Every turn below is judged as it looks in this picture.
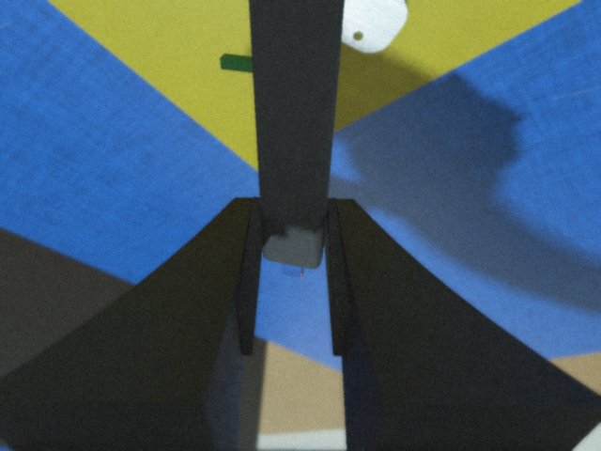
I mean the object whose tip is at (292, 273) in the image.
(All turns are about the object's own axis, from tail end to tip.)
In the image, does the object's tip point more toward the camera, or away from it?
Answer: Away
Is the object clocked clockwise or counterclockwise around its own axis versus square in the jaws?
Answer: Clockwise
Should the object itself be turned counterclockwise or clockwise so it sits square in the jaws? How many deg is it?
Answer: Counterclockwise, 14 deg
